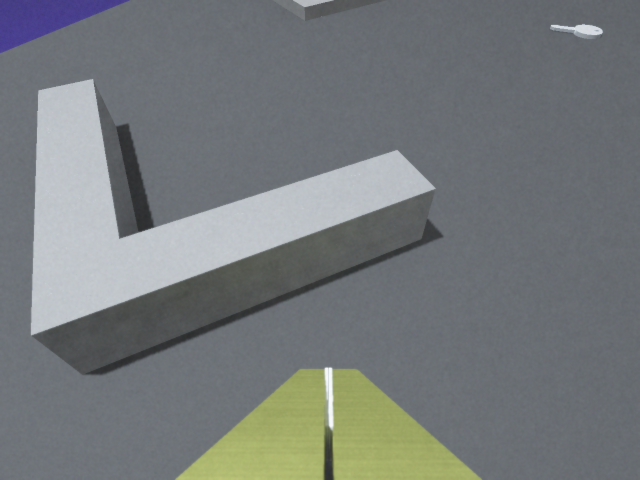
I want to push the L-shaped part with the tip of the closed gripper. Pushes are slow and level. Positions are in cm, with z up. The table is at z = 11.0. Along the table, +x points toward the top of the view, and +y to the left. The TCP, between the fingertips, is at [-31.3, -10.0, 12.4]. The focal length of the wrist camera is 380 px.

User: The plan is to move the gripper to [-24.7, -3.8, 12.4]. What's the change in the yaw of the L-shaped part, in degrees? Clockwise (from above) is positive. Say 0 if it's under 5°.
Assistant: 0
